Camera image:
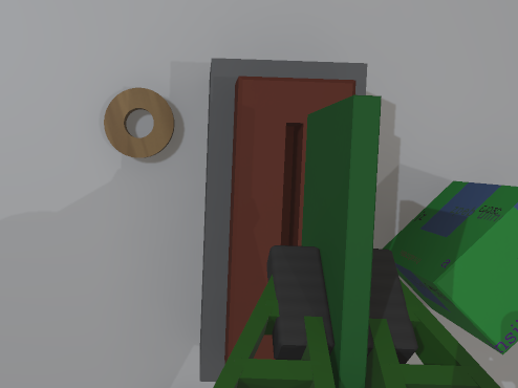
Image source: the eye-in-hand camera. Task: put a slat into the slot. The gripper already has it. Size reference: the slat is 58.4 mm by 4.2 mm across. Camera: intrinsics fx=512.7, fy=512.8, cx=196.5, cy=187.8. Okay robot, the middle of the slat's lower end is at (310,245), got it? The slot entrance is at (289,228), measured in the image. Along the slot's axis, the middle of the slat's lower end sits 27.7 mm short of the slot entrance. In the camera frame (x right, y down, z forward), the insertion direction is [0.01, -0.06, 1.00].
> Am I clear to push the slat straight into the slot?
Yes. It's lined up and straight, so slide it straight in.
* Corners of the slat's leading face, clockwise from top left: (307,114), (326,115), (313,372), (295,372)
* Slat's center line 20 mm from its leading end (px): (333,263)
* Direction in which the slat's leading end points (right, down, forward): [0.01, -0.06, 1.00]
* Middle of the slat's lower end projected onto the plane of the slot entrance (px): (289,228)
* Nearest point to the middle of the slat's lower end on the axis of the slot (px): (311,245)
